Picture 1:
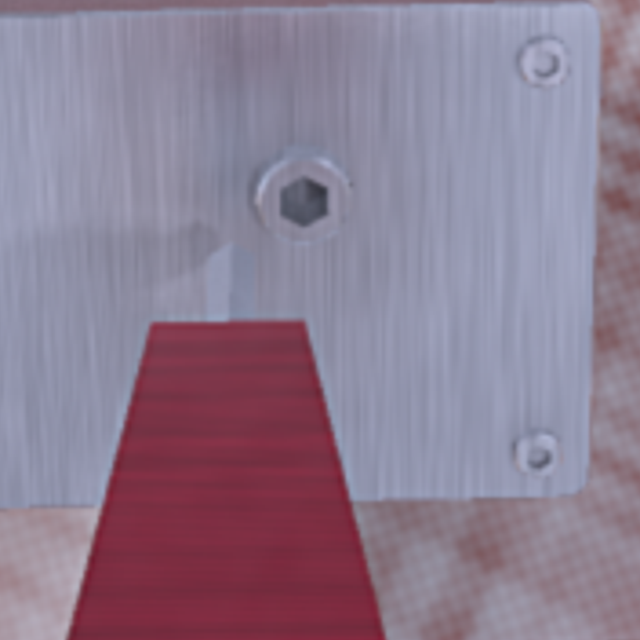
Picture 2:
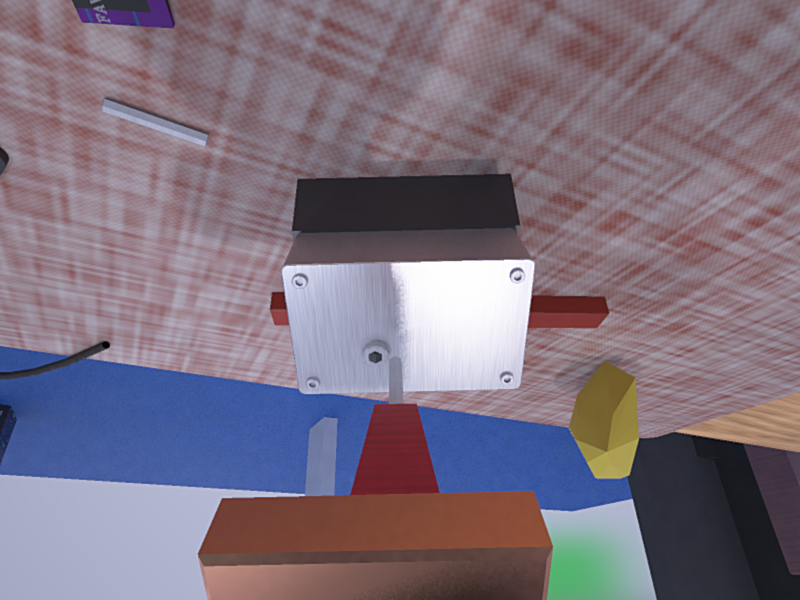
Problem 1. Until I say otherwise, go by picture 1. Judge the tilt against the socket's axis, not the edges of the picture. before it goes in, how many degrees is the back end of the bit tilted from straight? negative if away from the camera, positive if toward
+3°
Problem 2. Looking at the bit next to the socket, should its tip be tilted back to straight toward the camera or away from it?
Its tip should be tilted back toward the camera.
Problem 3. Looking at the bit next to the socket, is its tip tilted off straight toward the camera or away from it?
Its tip is tilted off away from the camera.
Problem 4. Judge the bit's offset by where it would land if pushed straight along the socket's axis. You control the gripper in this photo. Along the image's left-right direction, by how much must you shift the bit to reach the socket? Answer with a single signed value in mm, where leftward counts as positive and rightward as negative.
-6.8 mm
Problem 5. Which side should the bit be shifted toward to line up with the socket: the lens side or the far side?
the lens side
